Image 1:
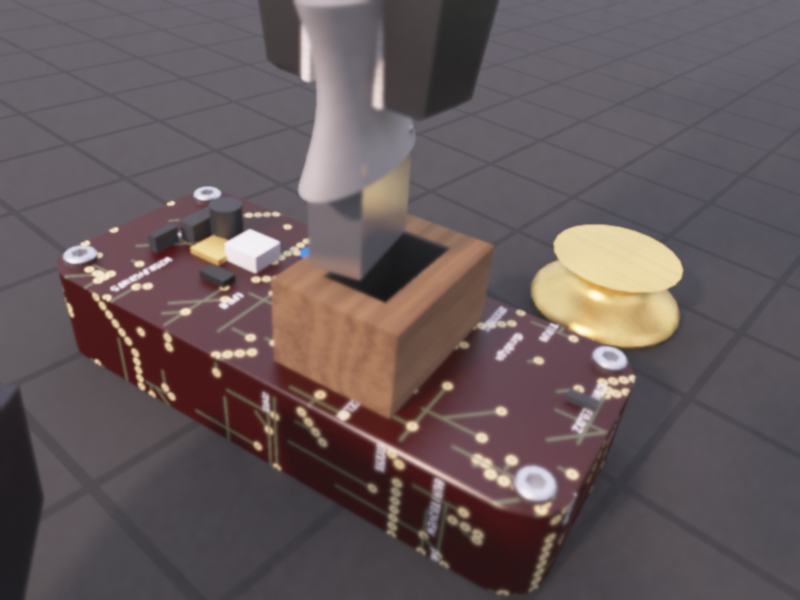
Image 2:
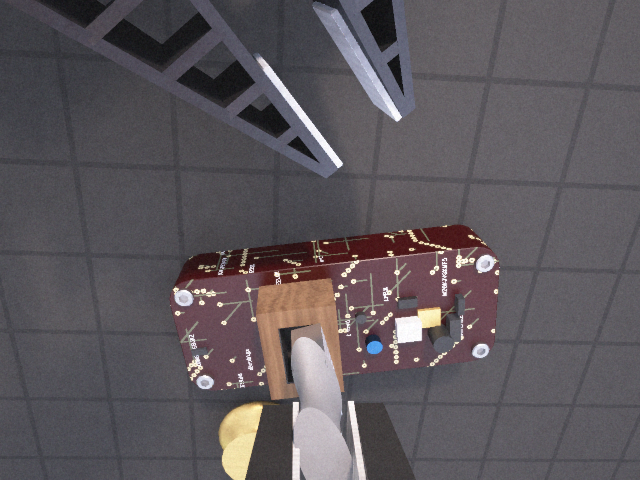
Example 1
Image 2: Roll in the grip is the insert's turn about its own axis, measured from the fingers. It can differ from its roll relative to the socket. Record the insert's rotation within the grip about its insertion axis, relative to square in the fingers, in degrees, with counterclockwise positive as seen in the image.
+15°

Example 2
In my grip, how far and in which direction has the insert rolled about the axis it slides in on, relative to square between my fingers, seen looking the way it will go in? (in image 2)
15° counterclockwise

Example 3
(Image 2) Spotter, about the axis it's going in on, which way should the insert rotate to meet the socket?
Clockwise

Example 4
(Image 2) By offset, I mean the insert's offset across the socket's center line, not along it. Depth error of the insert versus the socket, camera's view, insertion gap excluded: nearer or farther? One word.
nearer

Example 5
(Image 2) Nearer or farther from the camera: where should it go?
farther

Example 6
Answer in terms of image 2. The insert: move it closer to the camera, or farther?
Farther

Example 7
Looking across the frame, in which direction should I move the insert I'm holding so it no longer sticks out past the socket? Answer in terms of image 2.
To the left.
